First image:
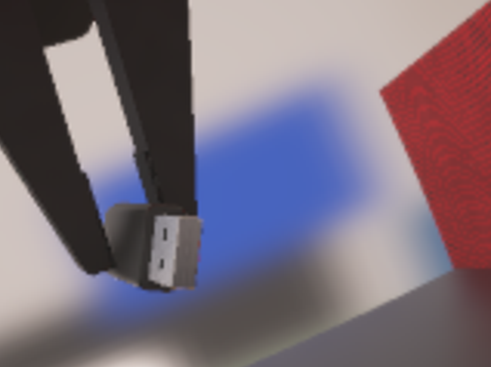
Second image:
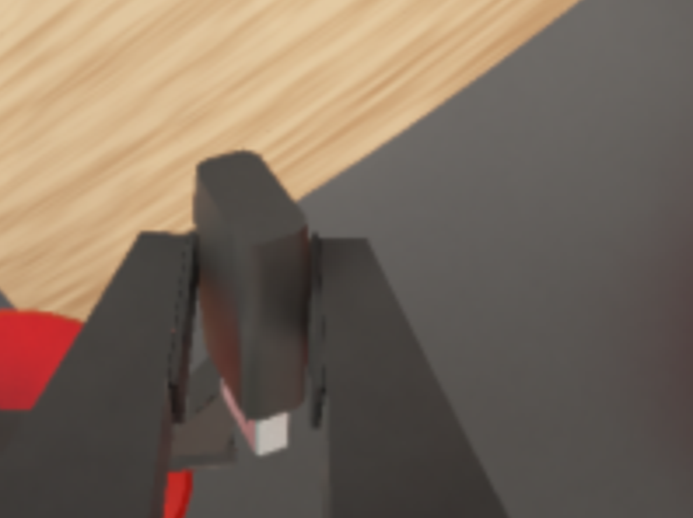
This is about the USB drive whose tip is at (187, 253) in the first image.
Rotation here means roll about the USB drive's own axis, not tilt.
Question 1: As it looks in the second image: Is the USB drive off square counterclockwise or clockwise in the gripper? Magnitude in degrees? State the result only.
26 degrees counterclockwise

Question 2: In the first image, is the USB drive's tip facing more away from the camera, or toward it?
Toward
